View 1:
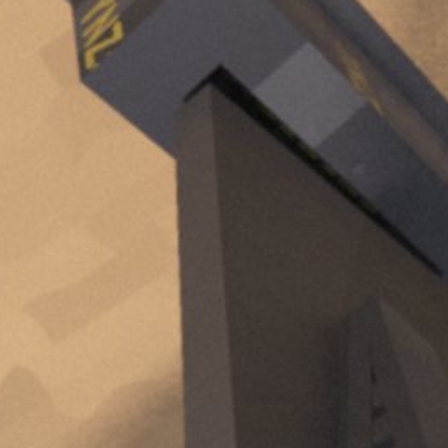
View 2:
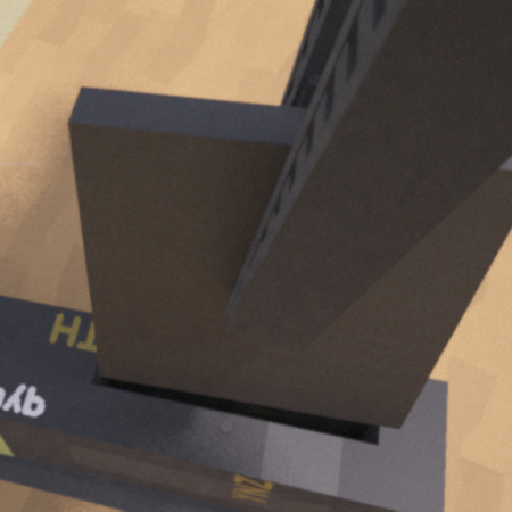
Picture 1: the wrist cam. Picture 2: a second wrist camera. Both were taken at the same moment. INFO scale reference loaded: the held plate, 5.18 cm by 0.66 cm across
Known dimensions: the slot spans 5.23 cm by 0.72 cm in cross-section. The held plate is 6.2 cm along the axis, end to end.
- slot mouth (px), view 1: (326, 194)
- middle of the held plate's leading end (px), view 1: (325, 208)
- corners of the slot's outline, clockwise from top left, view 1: (182, 98), (220, 62), (445, 273), (411, 299)
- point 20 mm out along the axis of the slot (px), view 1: (356, 275)
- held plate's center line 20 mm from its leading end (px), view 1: (341, 304)
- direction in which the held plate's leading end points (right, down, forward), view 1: [-0.15, -0.73, 0.67]
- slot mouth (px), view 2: (231, 395)
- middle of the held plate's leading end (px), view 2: (245, 385)
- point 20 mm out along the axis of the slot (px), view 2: (237, 351)
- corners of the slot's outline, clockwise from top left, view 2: (100, 349), (381, 407), (378, 445), (91, 383)
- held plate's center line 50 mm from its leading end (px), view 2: (279, 196)
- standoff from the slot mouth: 6.1 mm
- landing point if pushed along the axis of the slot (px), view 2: (243, 397)
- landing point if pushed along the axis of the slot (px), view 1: (316, 185)
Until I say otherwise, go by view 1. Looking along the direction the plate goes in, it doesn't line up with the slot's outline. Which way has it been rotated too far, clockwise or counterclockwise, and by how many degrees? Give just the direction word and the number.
counterclockwise 2
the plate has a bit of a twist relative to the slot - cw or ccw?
ccw
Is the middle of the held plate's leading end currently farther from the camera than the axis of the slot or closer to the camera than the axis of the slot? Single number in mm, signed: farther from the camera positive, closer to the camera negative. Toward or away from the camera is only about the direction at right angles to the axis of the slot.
-2.0
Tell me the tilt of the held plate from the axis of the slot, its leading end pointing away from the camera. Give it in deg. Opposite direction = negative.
-3
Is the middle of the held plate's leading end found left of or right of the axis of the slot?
left
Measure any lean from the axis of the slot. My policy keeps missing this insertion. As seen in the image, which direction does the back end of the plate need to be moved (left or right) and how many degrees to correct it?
Right, 7 degrees
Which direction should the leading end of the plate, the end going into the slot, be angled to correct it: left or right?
left
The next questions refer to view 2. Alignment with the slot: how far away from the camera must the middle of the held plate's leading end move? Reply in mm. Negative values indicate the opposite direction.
+0.1
